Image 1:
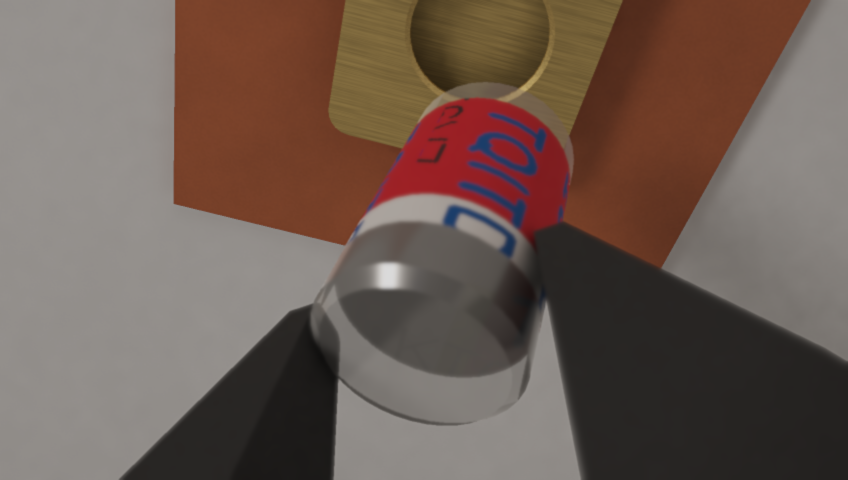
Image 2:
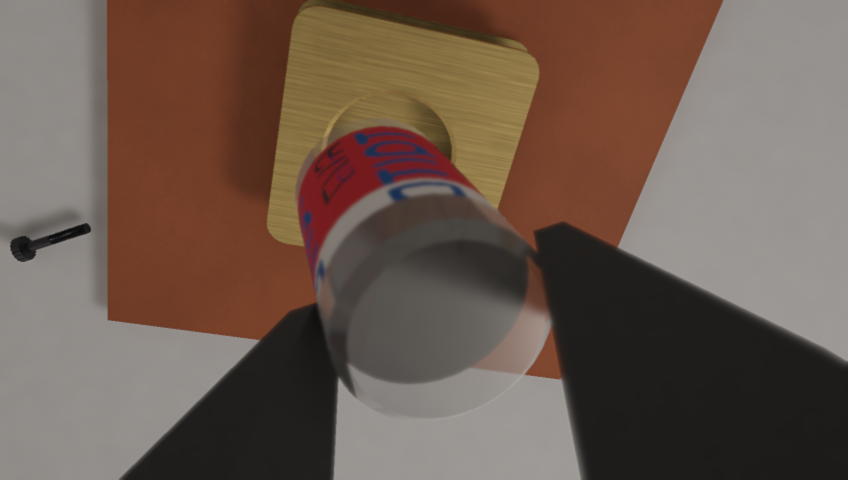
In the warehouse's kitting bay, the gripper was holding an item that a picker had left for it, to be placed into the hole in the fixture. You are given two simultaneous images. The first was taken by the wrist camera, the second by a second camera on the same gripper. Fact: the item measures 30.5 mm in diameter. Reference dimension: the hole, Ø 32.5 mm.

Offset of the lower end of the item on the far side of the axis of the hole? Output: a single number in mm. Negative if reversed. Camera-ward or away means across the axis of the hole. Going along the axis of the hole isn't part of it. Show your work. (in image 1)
Image 1: leading end at (493, 151), hole at (479, 37)
Image 2: leading end at (372, 191), hole at (389, 156)
Let g be the gap along the axis, d the offset away from image 1's camera, and s the offset to the right in image 1
s ≈ 4.3 mm
In image 1 it looks 20.6 mm out along the axis: 0.3 g + 0.95 d - 0.04 s = 20.6
In image 2 it looks 6.6 mm out along the axis: 0.39 g - 0.92 d - 0.04 s = 6.6
Solving: g = 39.5 mm, d = 9.4 mm
Final answer: 9.4
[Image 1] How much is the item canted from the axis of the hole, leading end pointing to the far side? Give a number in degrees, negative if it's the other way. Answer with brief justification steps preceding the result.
If it were straight, the item would be seen about 27° from end-on
It's seen about 33° from end-on
Its tail end leans 33 - 27 = 6° to the far side, so its leading end points to the near side
Final answer: -6
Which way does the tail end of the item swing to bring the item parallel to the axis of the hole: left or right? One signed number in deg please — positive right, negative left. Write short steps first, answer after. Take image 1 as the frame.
Leading end at (493, 151)
50 mm back along its center line: (419, 343)
If it were straight, that would be at (489, 328)
The difference has a component of 69.2 px left
At about 7.56 px/mm, that's 69.2 / 7.56 = 9.2 mm
Its tail end leans asin(9.2 / 50) = 11° that way, so its leading end points right
Final answer: 11
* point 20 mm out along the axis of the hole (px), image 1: (476, 67)
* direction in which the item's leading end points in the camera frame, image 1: [0.28, -0.62, 0.74]
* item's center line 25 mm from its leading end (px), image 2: (400, 243)
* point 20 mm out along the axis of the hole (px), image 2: (391, 190)
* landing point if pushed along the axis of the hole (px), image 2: (371, 122)
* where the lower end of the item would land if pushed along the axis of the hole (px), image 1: (495, 76)
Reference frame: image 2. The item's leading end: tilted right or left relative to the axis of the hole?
left
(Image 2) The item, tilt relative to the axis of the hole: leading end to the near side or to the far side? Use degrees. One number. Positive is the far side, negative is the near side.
5
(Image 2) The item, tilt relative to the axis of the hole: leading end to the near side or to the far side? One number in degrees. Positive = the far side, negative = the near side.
5
